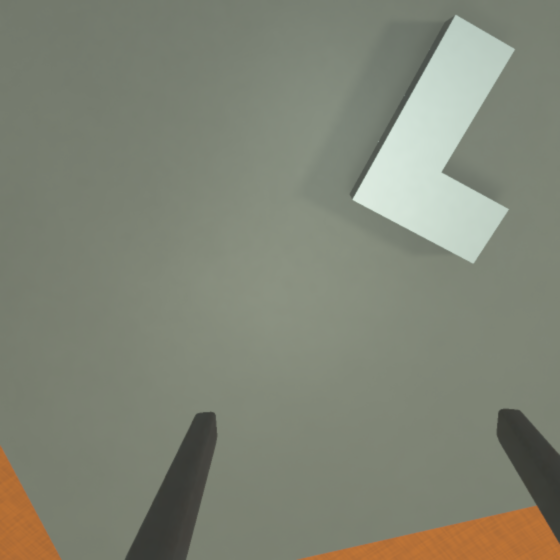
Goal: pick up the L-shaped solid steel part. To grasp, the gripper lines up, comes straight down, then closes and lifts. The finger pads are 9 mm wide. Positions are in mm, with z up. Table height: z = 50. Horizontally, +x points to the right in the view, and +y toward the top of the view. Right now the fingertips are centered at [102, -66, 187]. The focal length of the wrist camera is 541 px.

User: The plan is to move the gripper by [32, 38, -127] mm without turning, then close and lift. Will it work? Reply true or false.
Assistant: true

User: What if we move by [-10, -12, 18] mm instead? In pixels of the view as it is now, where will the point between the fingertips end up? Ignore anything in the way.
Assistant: [309, 529]

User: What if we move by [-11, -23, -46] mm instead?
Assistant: [303, 406]
